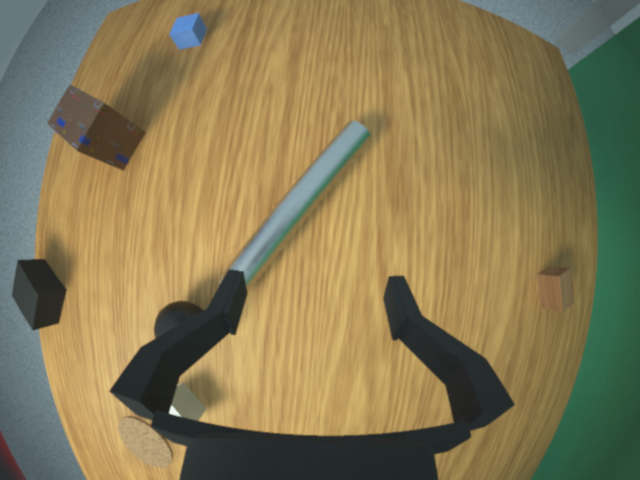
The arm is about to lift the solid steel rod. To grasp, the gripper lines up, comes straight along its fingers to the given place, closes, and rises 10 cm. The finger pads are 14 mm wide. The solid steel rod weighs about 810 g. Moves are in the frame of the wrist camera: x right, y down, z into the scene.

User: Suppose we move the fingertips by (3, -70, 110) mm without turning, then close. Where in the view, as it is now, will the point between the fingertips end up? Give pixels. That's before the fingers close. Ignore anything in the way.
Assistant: (321, 180)

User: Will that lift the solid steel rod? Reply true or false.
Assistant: false

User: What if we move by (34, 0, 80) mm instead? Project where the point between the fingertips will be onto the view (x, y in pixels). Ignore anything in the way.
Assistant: (363, 266)

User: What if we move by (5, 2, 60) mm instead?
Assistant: (324, 272)

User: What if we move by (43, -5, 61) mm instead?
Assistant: (381, 261)

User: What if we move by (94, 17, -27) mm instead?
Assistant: (532, 323)

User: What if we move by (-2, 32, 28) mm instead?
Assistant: (312, 334)

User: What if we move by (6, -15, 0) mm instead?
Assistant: (330, 250)

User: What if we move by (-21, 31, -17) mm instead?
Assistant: (262, 367)

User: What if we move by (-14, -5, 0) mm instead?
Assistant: (283, 274)
